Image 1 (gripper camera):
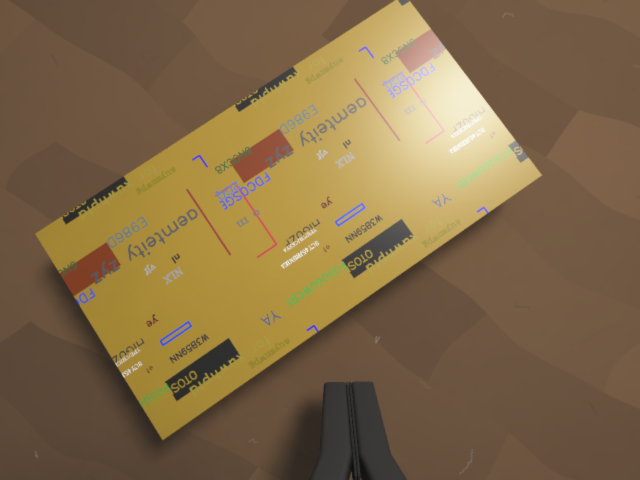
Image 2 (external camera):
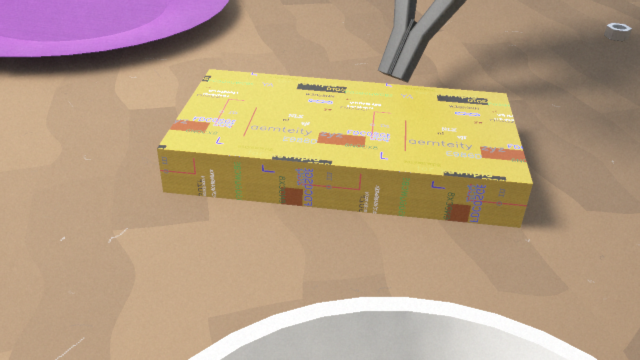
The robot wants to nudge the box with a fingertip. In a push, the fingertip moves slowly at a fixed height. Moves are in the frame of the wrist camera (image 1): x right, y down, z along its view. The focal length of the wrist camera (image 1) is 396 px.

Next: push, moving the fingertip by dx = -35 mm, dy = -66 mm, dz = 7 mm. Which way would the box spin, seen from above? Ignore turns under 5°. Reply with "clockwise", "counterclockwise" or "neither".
clockwise

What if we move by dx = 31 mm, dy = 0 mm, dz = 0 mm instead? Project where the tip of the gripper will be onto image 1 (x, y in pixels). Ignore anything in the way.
(432, 391)

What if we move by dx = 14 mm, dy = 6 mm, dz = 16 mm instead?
(380, 392)
